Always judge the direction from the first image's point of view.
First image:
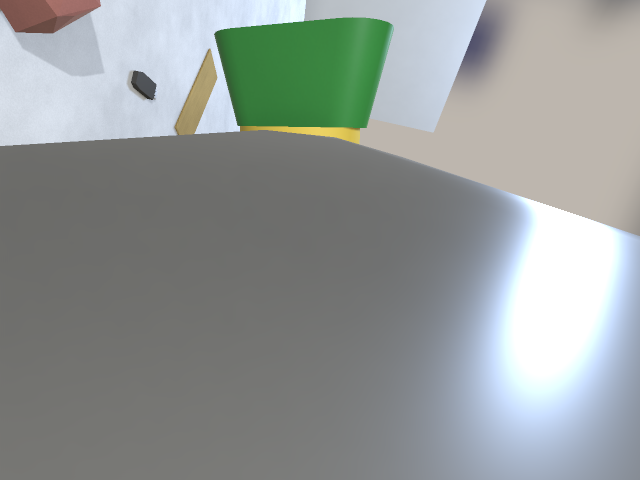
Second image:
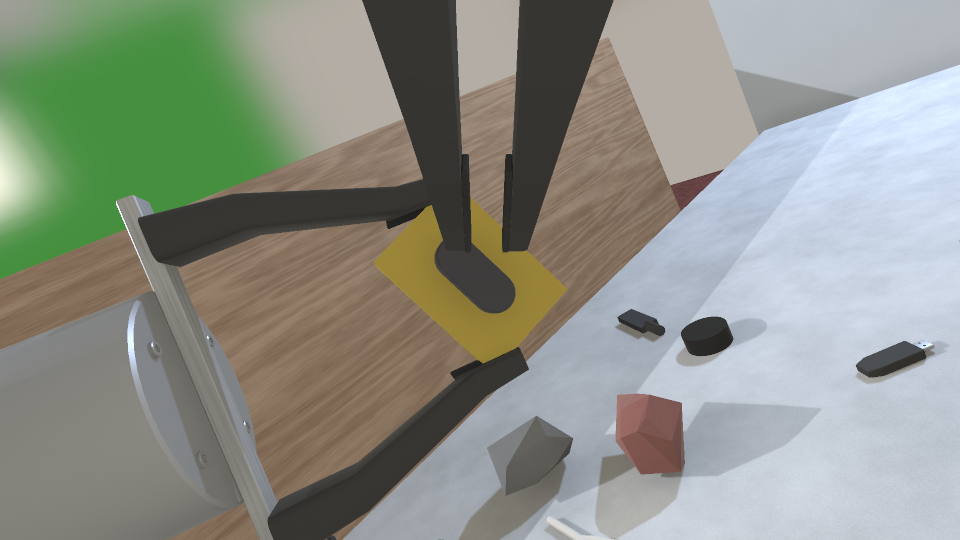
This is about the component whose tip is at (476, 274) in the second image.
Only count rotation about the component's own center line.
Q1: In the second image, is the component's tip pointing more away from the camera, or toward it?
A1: toward

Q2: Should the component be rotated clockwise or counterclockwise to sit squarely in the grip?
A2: counterclockwise

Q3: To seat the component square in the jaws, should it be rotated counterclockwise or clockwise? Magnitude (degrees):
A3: counterclockwise, 24°
